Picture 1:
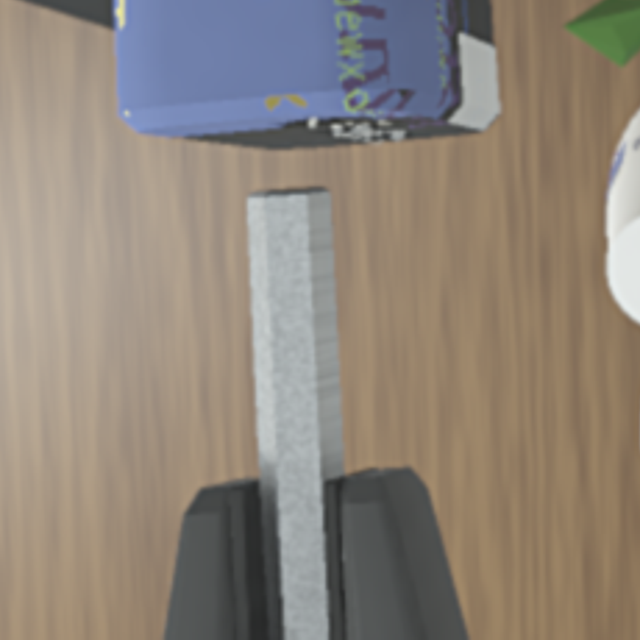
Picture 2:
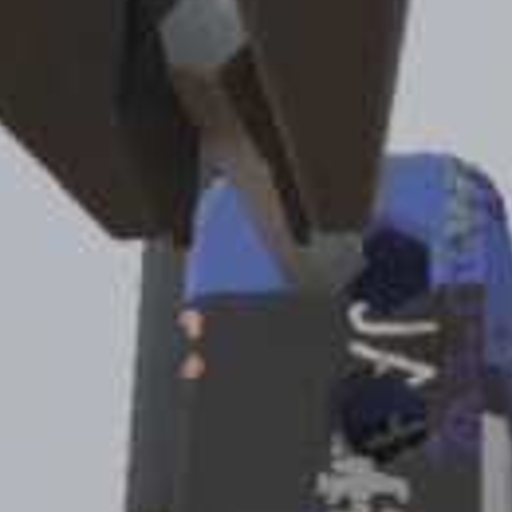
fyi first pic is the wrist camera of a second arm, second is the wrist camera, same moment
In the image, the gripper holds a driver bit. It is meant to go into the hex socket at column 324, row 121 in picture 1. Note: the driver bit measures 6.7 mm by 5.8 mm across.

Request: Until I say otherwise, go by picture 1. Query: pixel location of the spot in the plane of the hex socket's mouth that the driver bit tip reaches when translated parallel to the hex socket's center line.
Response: [285, 127]
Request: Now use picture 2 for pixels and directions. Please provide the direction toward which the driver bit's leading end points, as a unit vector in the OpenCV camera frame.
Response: [0.11, 0.41, 0.90]
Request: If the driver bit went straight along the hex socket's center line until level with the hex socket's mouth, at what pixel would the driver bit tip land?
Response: [333, 289]
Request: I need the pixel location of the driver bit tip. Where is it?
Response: [322, 259]
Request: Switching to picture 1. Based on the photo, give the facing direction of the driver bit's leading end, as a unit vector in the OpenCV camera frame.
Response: [-0.06, -0.99, 0.11]
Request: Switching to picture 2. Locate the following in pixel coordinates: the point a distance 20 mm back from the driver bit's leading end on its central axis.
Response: [264, 148]
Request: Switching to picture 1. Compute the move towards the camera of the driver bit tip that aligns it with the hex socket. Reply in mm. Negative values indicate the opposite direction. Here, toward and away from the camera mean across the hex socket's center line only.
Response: 3
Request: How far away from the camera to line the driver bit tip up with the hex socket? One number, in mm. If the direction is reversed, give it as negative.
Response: -3
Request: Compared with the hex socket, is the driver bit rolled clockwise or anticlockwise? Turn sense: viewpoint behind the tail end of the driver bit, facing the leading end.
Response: anticlockwise
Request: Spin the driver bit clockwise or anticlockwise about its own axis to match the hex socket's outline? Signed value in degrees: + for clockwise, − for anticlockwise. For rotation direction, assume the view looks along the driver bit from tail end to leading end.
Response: 17
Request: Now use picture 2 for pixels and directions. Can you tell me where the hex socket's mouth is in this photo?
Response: [386, 265]
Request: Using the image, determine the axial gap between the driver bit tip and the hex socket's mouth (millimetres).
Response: 5
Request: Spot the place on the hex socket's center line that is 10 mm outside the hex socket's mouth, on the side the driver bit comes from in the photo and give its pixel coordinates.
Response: [366, 204]
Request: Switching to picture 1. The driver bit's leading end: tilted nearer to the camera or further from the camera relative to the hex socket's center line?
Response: nearer
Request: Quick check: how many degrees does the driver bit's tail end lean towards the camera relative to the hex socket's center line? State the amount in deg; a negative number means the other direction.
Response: -4
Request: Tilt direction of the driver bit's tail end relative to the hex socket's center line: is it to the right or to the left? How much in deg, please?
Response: 0°
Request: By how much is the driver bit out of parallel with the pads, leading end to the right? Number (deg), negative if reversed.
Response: 2
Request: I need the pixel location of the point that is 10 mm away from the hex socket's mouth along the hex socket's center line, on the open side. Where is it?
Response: [331, 248]
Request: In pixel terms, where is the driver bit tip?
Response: [288, 189]
